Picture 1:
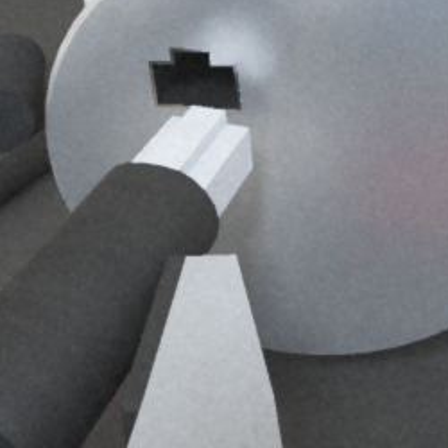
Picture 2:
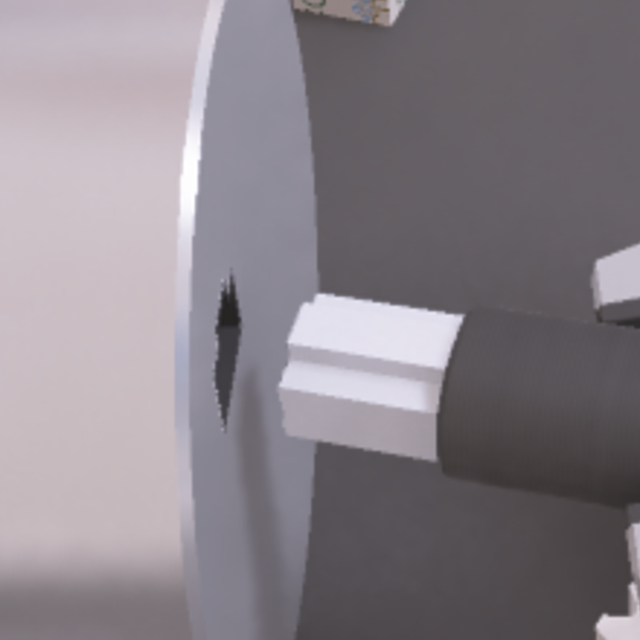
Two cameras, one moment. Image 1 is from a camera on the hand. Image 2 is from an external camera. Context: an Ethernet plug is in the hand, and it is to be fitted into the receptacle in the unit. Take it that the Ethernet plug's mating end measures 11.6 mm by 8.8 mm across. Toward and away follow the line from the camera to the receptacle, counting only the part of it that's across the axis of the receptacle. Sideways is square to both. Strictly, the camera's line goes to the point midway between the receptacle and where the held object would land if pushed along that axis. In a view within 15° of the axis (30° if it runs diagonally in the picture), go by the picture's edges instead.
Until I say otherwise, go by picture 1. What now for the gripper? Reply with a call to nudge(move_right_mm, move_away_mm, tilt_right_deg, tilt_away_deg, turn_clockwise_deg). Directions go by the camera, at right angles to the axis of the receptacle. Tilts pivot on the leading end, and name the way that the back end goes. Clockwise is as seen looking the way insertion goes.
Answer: nudge(-5.5, -3.5, 11, -5, 0)
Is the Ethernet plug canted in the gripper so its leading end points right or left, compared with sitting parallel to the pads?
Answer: right
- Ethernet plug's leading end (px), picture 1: [213, 140]
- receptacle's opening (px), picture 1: [195, 85]
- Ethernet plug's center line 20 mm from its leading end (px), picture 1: [142, 232]
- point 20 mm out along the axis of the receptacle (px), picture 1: [154, 169]
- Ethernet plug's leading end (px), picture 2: [300, 363]
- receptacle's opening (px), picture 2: [227, 349]
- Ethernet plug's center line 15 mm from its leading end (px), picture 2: [458, 389]
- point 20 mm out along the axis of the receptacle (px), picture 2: [452, 351]
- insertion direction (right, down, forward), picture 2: [-0.99, 0.01, 0.12]
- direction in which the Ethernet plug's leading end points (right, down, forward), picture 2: [-0.95, -0.13, 0.27]
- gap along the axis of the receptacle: 5.6 mm
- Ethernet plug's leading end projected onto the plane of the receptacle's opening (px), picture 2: [240, 362]
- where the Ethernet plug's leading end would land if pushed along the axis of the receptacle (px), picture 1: [222, 118]
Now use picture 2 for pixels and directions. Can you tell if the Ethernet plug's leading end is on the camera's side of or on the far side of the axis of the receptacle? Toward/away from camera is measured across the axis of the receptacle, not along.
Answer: far side
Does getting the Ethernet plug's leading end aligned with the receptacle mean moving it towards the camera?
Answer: yes
